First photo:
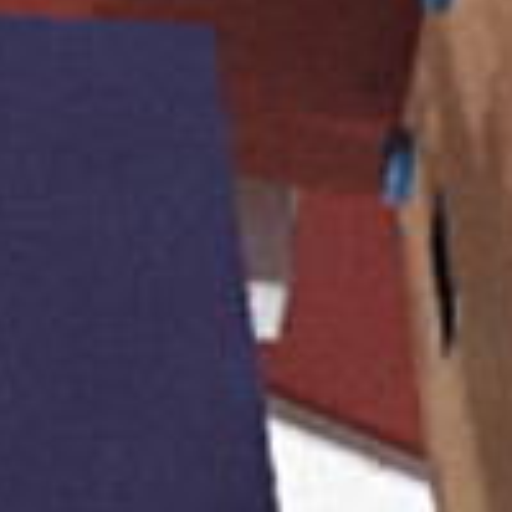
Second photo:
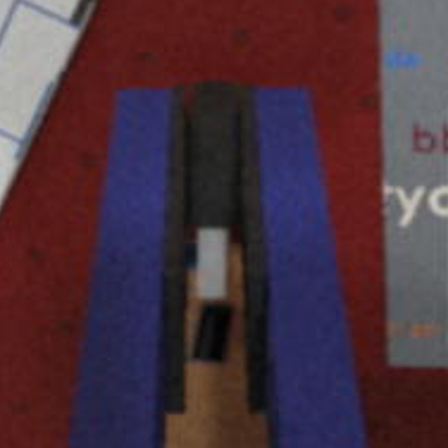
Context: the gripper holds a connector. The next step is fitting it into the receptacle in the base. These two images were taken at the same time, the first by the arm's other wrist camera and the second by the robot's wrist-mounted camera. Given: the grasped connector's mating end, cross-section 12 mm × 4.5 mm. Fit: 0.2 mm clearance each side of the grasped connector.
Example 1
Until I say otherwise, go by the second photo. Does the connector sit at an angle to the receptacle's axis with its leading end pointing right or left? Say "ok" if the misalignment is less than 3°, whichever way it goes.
ok
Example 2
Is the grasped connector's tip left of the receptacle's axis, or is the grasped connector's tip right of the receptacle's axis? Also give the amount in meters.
0.000 m
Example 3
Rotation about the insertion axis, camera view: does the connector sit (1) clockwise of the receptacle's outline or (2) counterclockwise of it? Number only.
2
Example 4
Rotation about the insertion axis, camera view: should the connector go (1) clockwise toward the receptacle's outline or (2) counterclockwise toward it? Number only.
1
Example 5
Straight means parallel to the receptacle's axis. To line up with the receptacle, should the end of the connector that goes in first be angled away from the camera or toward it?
away
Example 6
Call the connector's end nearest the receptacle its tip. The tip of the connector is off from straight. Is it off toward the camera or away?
toward
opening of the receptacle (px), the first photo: (442, 273)
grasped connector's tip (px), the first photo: (289, 261)
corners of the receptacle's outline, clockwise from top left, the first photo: (439, 185), (457, 315), (445, 366), (429, 234)
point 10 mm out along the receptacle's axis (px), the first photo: (298, 260)
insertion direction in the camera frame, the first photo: [1.00, 0.09, -0.01]
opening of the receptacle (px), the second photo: (213, 332)
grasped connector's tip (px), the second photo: (211, 276)
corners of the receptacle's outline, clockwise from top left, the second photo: (203, 304), (233, 307), (223, 362), (191, 359)
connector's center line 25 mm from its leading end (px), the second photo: (214, 124)
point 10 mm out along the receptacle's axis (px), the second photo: (212, 280)
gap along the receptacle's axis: 0.011 m
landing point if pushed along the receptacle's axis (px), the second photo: (211, 332)
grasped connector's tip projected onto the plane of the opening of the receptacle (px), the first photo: (442, 275)
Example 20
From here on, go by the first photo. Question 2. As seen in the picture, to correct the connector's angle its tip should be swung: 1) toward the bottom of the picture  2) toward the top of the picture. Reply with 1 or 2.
2
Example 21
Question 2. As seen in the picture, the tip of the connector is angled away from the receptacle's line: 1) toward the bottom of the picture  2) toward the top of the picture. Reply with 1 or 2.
1
